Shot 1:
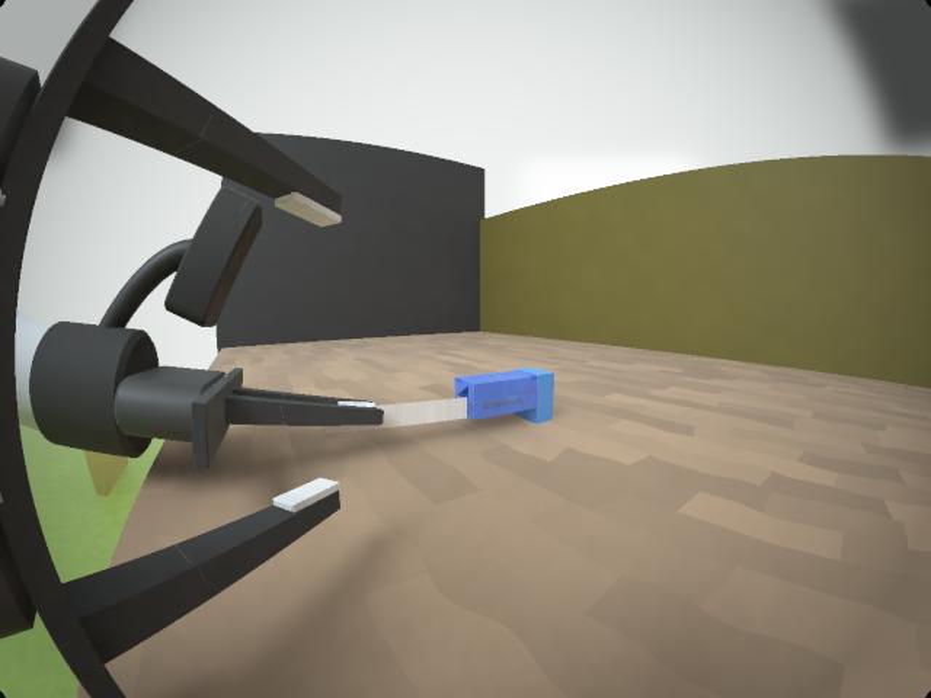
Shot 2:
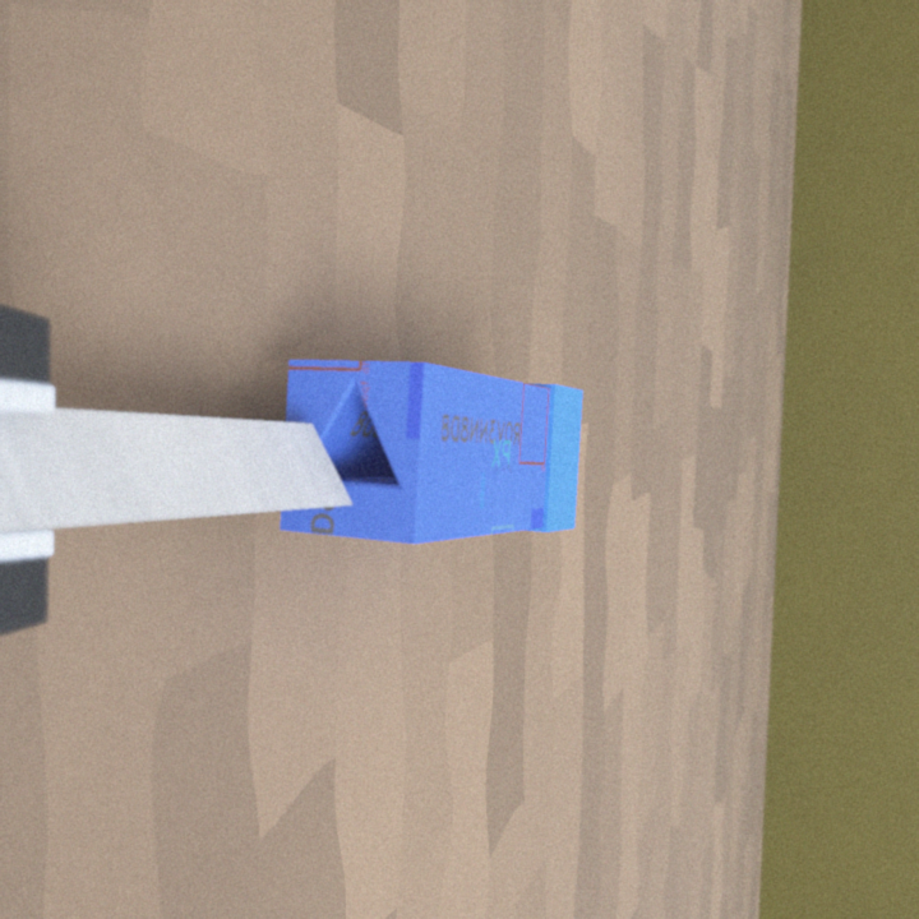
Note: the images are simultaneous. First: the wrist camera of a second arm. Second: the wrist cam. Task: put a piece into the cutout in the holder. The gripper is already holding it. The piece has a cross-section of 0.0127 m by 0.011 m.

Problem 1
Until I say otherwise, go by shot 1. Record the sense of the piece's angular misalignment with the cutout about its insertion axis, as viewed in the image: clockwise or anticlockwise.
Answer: anticlockwise
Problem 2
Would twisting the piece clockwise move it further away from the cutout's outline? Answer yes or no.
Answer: No
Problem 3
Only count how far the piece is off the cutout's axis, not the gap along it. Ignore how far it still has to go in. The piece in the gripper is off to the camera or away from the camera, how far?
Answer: To the camera, 2.7 mm.
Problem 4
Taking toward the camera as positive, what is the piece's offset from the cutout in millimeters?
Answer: 2.7 mm
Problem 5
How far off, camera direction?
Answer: 2.7 mm too close to the camera.
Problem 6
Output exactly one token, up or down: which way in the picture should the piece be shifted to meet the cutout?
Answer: up
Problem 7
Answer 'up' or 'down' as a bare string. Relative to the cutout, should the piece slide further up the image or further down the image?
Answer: up
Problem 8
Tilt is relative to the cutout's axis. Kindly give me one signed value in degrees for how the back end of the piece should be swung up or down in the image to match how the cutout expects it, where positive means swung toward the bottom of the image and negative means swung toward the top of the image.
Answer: +2°
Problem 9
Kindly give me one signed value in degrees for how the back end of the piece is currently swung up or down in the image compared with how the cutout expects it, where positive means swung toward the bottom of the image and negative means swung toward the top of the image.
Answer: -2°
